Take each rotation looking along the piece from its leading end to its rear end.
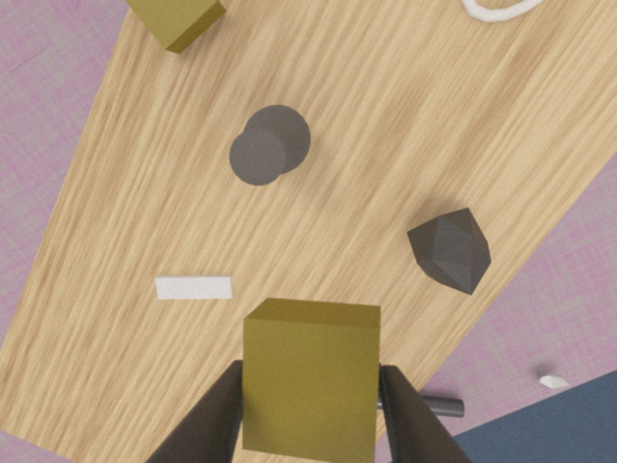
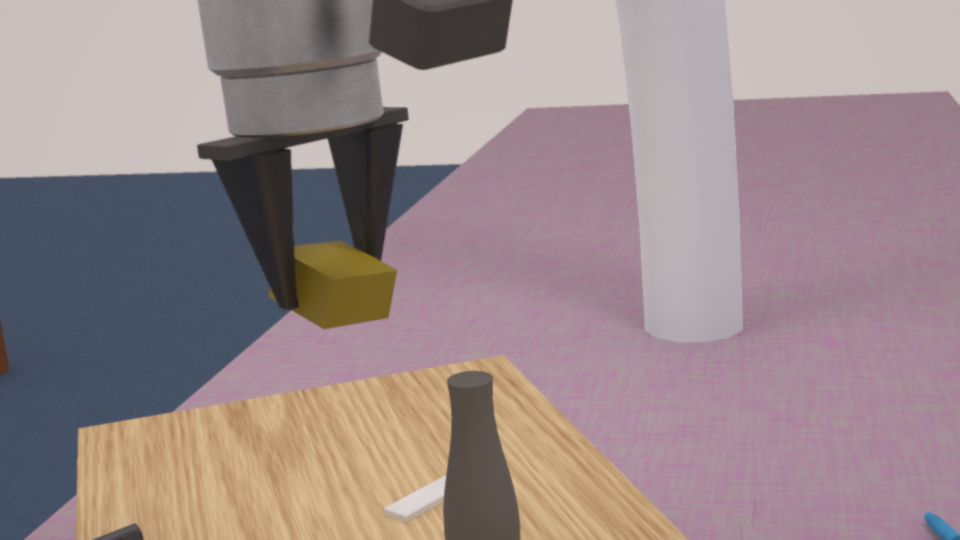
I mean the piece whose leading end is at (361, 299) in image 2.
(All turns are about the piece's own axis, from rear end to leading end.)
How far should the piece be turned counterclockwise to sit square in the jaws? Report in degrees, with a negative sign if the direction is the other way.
9.0
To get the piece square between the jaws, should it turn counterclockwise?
yes
